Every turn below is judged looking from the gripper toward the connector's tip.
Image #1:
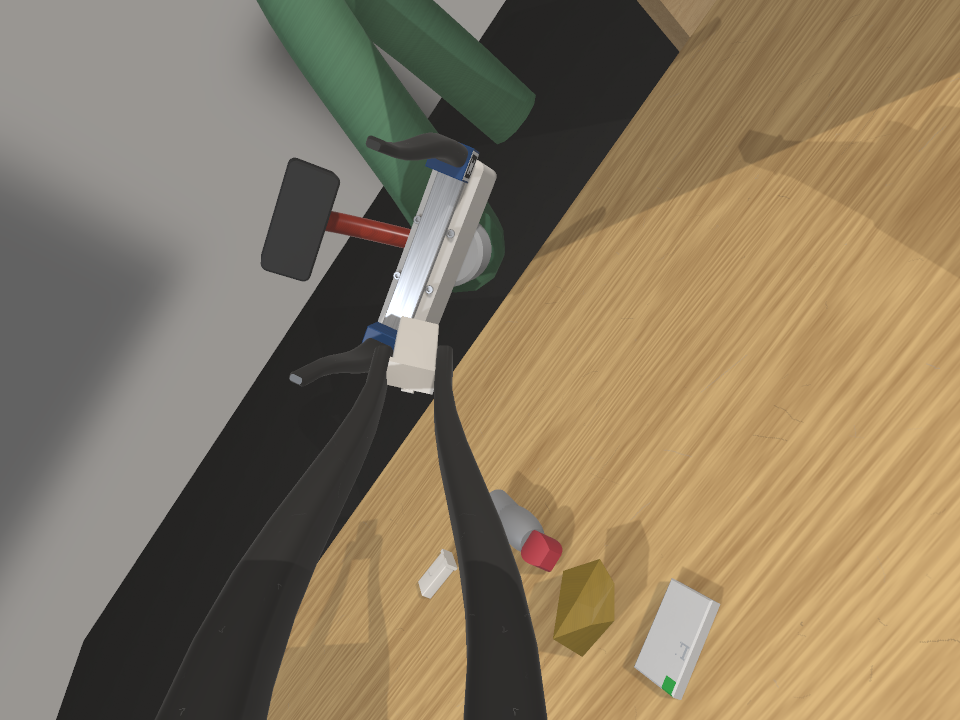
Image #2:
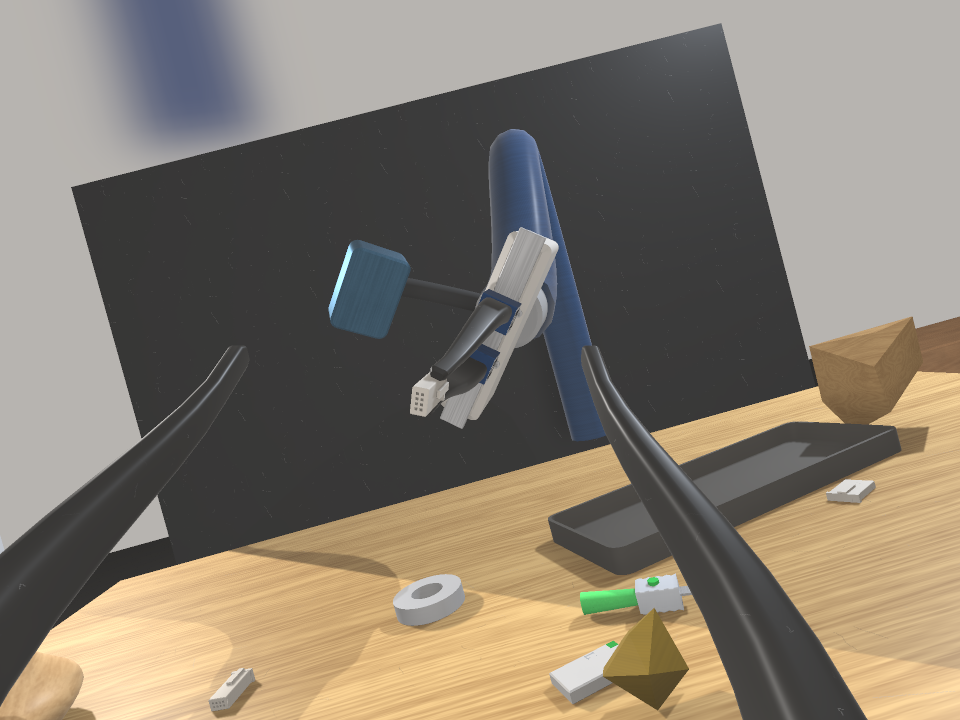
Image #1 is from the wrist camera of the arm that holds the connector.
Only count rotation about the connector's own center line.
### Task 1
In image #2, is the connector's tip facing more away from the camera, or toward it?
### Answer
toward
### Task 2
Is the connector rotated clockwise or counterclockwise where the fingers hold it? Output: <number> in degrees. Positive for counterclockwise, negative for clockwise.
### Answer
-15
